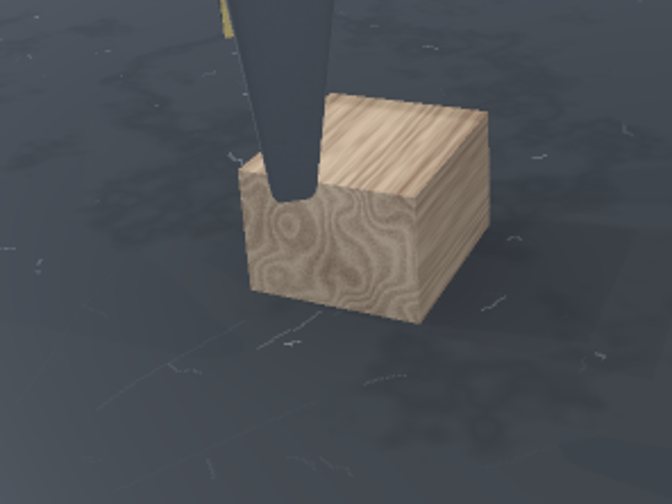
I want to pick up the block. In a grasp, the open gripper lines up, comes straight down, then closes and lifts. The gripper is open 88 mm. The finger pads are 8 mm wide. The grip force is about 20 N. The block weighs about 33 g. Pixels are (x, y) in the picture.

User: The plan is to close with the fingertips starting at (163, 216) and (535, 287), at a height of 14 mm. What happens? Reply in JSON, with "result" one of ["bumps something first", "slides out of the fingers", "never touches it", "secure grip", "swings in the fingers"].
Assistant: {"result": "secure grip"}
